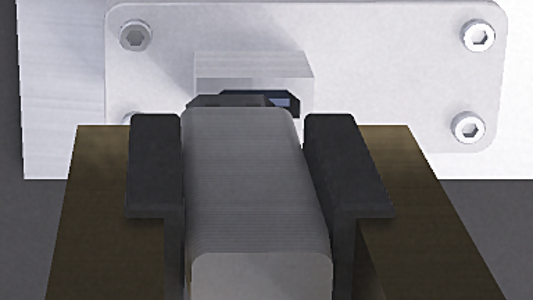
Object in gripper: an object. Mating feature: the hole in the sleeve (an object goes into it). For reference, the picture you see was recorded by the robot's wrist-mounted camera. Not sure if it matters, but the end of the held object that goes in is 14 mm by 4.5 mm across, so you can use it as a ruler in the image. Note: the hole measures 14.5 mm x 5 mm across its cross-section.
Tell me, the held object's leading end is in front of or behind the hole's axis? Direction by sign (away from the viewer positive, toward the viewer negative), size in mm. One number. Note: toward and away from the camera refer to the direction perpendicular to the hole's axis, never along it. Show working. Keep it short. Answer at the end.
Tip at (230, 106), hole at (254, 104)
Gap along the axis ≈ 2.3 mm
Pushed straight in, it lands at (229, 100)
Its miss has a component of 8.6 px toward the viewer
Scale that way ≈ 5.78 px/mm
Offset = 8.6 / 5.78 = 1.5 mm
So: -1.5
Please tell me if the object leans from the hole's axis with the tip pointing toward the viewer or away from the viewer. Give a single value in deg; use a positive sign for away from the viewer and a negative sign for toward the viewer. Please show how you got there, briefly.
Tip at (230, 106)
30 mm back along its center line: (248, 211)
If it were straight, that would be at (248, 211)
The difference has a component of 0.1 px away from the viewer
At about 7.08 px/mm, that's 0.1 / 7.08 = 0.0 mm
Its rear end leans asin(0.0 / 30) = 0° that way
So: 0
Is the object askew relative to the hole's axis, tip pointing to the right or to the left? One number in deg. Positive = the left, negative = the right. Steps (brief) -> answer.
Tip at (230, 106)
30 mm back along its center line: (248, 211)
If it were straight, that would be at (248, 211)
The difference has a component of 0.5 px to the right
At about 8.02 px/mm, that's 0.5 / 8.02 = 0.1 mm
Its rear end leans asin(0.1 / 30) = 0° that way
So: 0
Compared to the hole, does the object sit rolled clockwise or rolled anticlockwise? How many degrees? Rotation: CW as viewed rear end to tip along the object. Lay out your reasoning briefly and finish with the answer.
Across its tip, its midline runs from (185, 106) to (275, 106)
Matched to the hole, that would run from (185, 106) to (275, 106)
So it's rolled about 0°
So: 0°
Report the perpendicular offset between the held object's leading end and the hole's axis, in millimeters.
4.1 mm
